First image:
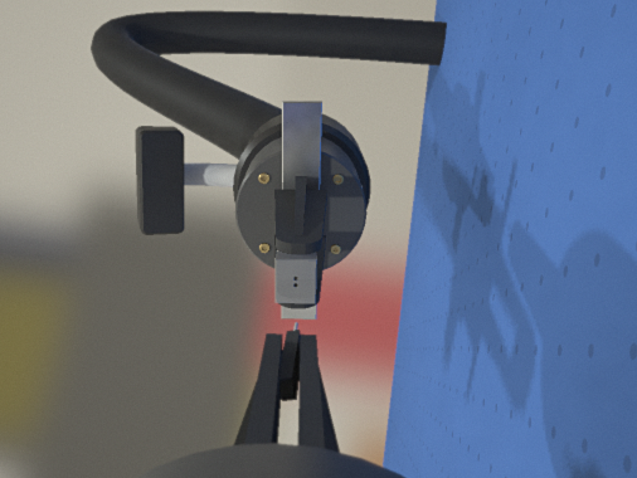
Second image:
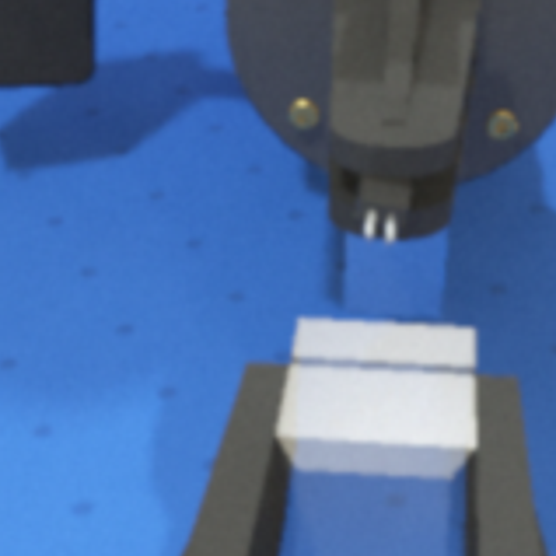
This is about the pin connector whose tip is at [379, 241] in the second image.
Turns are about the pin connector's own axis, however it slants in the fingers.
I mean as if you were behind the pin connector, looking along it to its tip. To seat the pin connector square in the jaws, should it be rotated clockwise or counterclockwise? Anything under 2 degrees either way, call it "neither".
clockwise
